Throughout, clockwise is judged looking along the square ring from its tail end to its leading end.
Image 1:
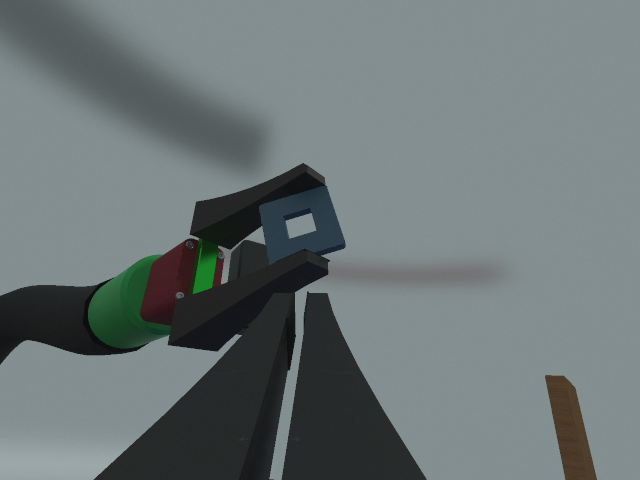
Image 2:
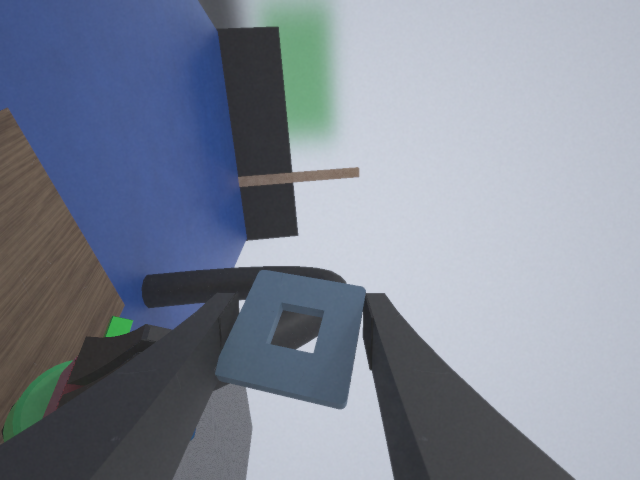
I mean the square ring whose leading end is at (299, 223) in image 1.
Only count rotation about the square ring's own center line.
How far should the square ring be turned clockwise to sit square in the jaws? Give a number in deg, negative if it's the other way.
-12.9
